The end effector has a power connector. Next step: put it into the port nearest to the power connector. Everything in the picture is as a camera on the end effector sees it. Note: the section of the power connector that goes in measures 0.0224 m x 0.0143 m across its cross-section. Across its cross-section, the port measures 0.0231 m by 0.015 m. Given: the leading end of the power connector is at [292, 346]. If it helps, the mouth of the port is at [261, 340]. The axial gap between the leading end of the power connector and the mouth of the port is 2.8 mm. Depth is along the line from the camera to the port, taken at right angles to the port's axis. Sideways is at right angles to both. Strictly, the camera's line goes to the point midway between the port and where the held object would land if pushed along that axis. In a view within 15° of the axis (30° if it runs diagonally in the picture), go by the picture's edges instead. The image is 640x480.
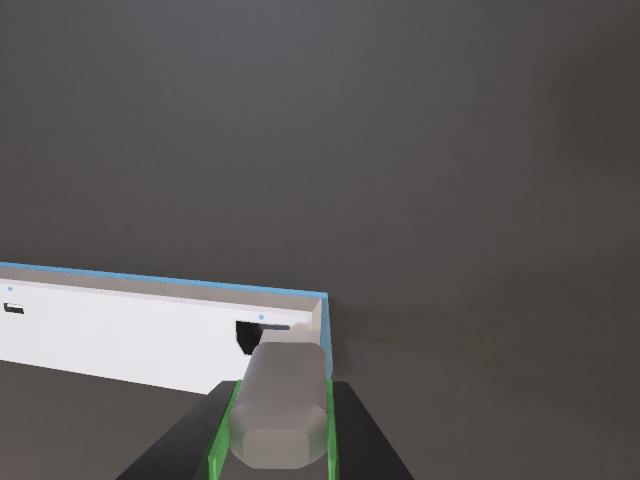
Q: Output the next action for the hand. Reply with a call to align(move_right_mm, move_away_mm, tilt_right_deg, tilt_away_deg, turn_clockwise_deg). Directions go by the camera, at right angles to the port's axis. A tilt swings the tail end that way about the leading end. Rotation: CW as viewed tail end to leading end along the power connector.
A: align(-11.3, 8.5, -11, 8, 0)
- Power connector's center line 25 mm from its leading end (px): [286, 381]
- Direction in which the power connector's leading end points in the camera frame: [-0.01, -0.19, 0.98]
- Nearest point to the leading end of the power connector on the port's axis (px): [259, 343]
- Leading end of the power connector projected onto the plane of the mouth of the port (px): [294, 343]
